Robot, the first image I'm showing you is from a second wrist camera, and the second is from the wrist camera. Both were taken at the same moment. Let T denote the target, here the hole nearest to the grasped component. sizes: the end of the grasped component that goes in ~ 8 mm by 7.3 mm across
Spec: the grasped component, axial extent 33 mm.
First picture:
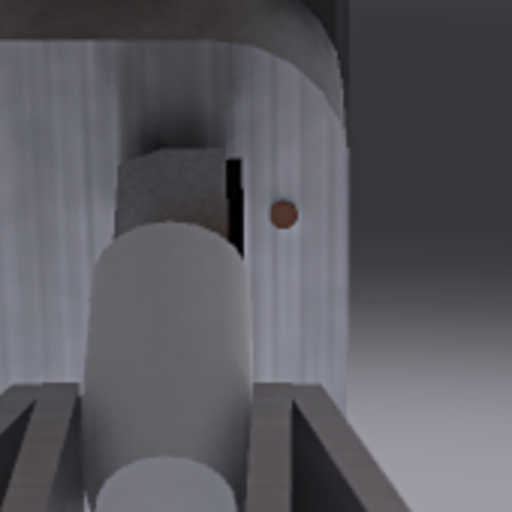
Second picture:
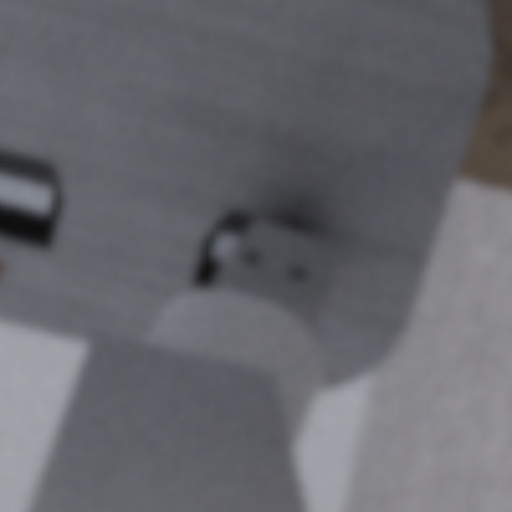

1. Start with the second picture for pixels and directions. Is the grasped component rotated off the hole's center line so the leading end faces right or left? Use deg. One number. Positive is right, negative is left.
+9
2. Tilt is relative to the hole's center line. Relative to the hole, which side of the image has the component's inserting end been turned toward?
Right
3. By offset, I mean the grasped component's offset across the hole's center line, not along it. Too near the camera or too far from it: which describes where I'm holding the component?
Too near the camera.
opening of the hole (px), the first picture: [188, 214]
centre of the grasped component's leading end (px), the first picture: [173, 197]
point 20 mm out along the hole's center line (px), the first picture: [174, 349]
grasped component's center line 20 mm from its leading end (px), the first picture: [169, 374]
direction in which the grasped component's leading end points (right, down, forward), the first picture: [-0.04, -0.49, 0.87]
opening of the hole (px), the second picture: [254, 260]
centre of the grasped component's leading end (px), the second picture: [281, 267]
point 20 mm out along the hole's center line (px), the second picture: [225, 409]
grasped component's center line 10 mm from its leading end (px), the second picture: [248, 336]
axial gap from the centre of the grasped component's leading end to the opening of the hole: 1.7 mm
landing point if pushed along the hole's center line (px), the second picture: [283, 256]
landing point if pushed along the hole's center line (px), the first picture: [174, 187]
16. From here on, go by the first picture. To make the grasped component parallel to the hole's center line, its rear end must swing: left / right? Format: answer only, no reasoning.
left
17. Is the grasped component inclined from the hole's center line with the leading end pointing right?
no
